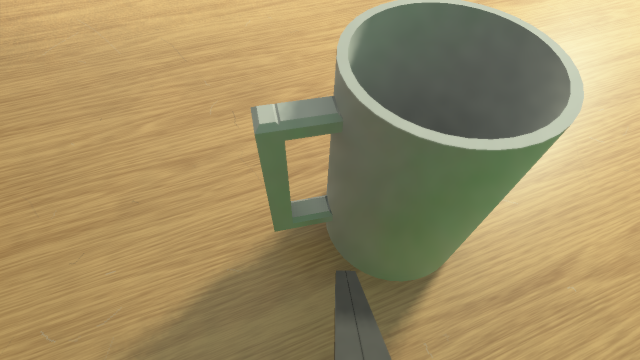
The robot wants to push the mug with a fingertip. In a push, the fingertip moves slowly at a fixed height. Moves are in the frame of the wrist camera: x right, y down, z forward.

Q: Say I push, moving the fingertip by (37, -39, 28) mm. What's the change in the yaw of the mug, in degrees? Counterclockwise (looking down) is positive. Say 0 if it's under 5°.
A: 28

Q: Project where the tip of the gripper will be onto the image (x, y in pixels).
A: (425, 169)

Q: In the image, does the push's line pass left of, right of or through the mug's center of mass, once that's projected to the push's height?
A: Right of it

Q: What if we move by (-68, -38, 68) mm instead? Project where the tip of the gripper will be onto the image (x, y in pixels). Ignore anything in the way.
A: (213, 173)

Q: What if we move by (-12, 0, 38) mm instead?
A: (312, 253)

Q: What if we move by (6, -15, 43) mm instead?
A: (349, 220)

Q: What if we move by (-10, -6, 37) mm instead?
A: (316, 242)
